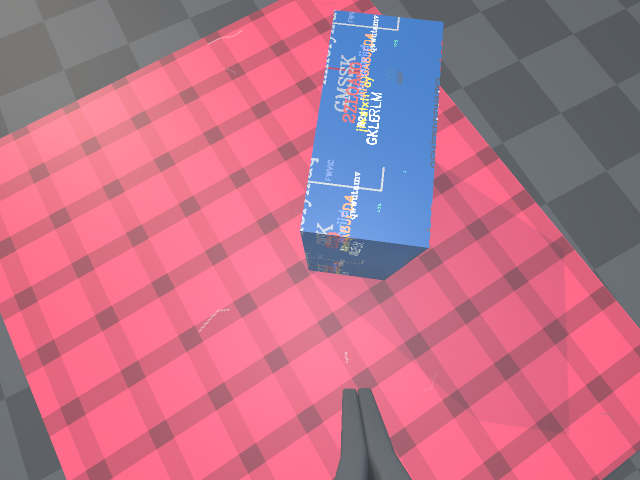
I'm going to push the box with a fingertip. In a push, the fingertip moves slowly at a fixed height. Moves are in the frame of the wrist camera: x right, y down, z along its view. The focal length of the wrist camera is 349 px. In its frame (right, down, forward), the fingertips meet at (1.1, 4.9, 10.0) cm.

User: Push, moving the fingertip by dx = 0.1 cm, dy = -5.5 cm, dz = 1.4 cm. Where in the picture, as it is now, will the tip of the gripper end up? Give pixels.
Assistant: (354, 222)

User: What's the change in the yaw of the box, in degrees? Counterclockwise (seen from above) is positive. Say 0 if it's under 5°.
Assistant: 0

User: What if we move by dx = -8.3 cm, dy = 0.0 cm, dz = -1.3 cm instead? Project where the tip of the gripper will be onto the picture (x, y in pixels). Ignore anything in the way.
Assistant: (31, 436)

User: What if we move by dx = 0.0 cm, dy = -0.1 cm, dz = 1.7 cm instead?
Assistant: (351, 382)
